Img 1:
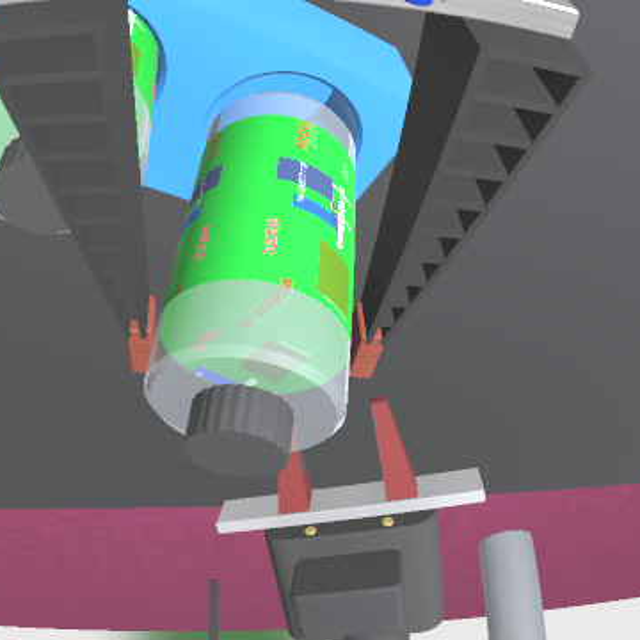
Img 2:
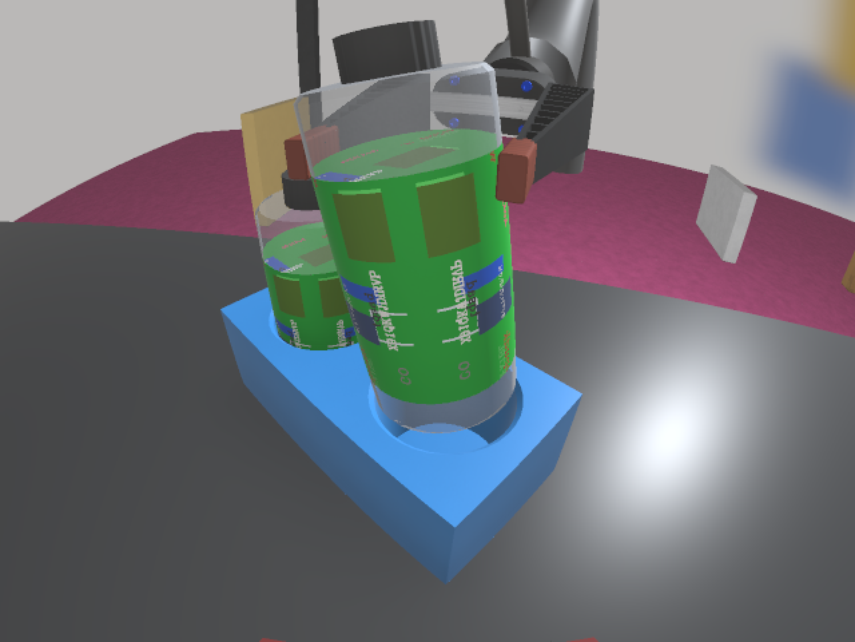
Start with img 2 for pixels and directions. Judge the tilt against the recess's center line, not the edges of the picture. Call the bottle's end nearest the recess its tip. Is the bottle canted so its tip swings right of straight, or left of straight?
Right
